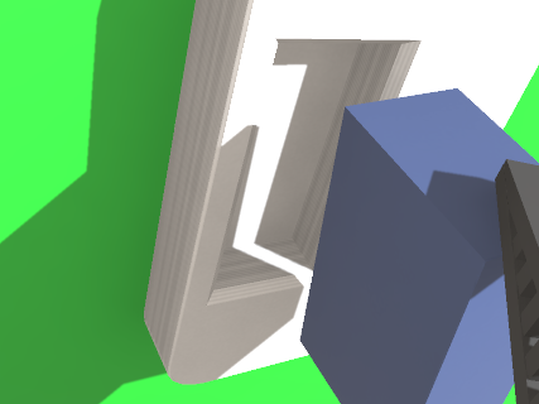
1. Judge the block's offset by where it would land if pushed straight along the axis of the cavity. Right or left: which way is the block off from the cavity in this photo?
It's off to the right.
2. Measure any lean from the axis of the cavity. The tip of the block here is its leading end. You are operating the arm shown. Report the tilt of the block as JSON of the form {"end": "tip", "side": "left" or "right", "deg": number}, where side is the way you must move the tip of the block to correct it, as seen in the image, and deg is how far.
{"end": "tip", "side": "right", "deg": 3}
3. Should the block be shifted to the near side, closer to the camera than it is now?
Yes
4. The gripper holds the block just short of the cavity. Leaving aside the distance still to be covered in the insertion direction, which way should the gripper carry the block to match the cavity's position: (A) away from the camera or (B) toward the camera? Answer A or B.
B
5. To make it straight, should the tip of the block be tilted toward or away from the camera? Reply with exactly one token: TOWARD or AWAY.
TOWARD
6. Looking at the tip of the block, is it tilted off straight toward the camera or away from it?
Away
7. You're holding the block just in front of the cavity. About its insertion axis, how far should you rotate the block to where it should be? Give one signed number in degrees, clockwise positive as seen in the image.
+6°
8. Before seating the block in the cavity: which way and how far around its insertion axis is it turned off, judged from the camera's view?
counterclockwise 6°
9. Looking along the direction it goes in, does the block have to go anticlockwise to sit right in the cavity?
No
